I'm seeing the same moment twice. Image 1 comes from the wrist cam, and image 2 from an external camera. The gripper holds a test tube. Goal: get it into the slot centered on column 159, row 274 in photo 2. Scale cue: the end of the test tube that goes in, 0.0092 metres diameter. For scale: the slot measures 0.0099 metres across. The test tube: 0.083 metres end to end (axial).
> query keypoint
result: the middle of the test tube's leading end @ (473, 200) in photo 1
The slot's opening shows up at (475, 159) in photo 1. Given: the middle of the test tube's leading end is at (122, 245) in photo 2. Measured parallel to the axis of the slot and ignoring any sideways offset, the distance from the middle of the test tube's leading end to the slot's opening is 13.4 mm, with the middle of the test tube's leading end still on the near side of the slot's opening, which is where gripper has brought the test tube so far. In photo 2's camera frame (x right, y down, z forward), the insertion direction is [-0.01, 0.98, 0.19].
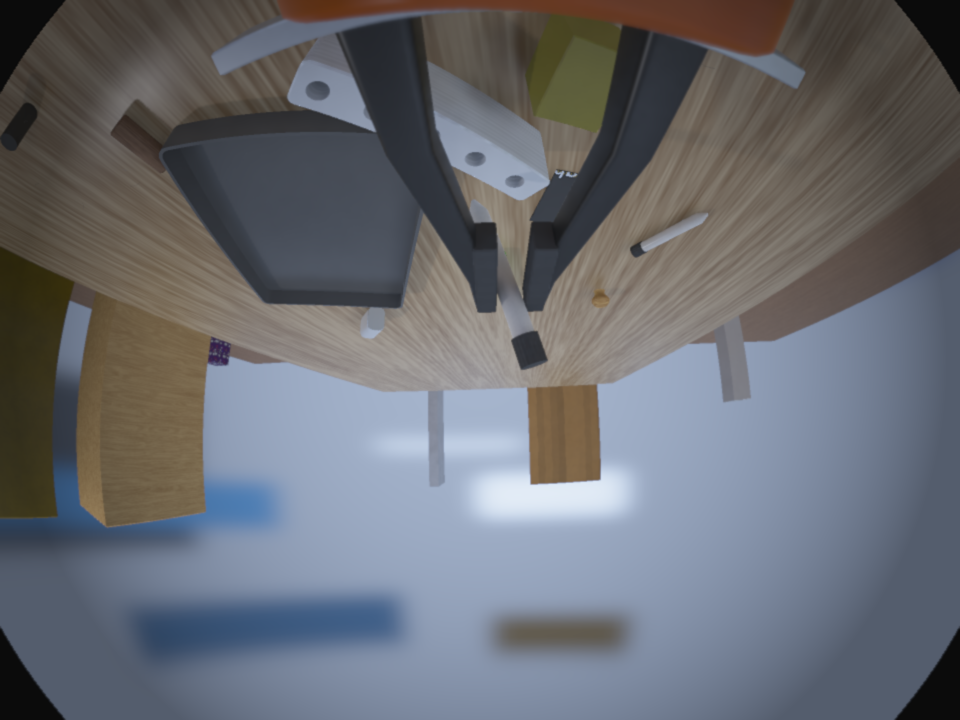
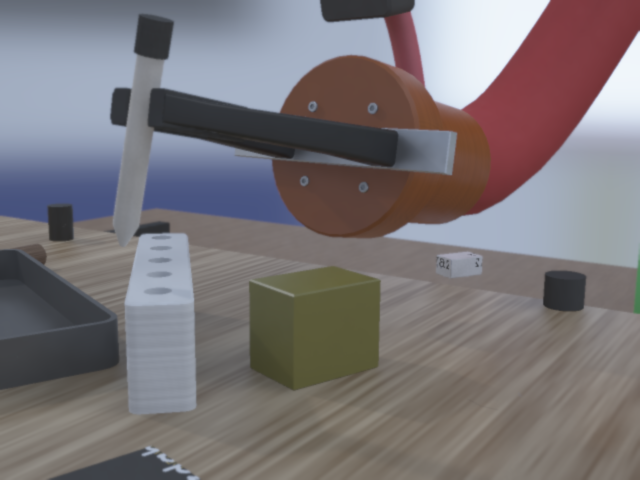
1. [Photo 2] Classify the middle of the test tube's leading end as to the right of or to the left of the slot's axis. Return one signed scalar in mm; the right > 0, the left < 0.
-13
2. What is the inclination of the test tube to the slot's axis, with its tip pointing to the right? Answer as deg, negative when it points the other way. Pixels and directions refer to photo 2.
-10
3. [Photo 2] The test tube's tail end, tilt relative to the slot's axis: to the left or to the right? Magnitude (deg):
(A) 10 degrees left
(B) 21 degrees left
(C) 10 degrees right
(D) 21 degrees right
C
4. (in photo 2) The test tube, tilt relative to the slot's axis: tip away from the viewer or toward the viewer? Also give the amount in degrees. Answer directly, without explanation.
13 degrees away
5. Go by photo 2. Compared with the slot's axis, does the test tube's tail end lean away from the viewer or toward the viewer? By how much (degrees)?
13 degrees toward
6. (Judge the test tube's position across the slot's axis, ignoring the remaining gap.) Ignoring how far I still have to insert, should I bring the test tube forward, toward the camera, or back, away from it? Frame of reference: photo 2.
I should bring it back.
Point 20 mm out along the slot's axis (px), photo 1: (476, 191)
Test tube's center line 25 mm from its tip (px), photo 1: (489, 242)
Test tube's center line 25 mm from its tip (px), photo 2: (132, 181)
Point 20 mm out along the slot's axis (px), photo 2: (157, 223)
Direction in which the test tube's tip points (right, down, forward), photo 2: [-0.22, 0.91, 0.35]
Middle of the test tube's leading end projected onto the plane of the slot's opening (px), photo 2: (124, 281)
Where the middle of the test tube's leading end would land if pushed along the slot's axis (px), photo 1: (473, 180)
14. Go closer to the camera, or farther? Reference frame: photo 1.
Closer.
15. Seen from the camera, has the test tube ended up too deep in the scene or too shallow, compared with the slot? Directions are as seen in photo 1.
Too deep
